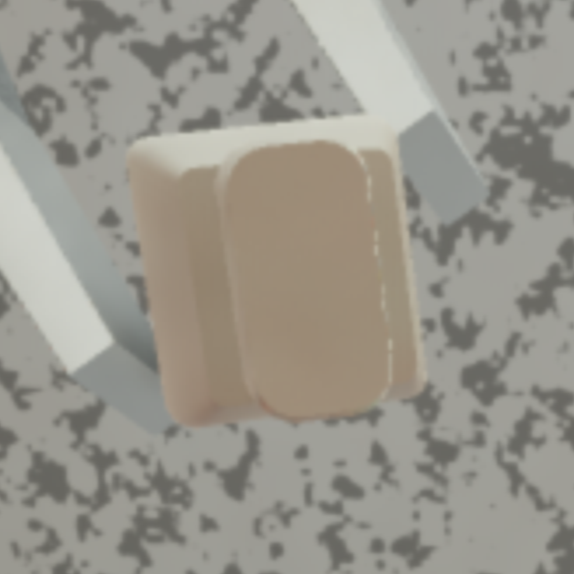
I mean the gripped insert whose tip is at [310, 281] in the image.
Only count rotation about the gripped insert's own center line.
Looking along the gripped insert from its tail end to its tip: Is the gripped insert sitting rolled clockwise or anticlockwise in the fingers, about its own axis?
Anticlockwise
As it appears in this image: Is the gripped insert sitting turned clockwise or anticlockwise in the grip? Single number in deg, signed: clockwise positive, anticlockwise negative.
29.1
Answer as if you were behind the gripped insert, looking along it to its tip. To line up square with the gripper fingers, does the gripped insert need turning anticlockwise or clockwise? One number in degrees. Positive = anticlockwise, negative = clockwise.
-29.1
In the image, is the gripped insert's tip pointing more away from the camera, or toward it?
Toward
